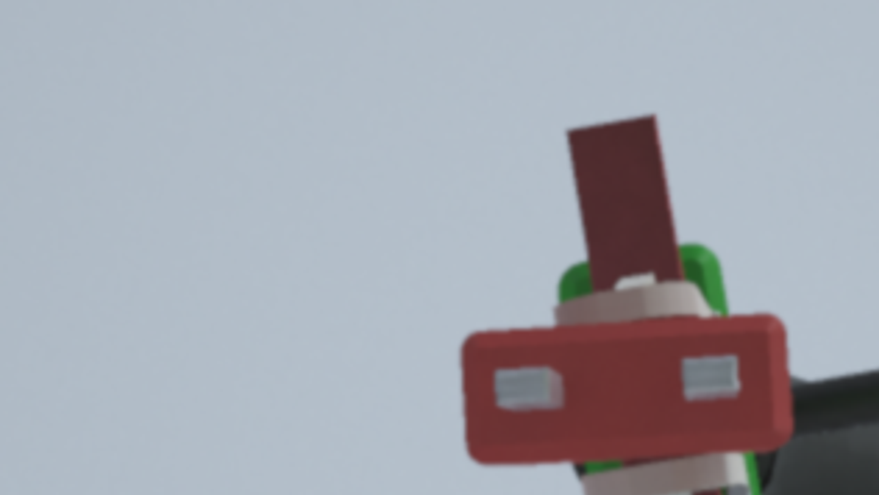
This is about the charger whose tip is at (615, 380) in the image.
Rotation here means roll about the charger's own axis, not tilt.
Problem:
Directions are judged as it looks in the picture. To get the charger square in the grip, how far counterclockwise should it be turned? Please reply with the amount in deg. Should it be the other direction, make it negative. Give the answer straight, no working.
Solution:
6.3
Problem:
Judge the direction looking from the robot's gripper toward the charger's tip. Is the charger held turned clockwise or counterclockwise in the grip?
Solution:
Counterclockwise
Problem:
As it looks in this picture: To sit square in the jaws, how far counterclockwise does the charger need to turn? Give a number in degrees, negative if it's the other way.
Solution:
6.3
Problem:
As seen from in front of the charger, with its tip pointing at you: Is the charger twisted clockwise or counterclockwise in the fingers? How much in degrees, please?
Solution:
Clockwise, 6.3 deg
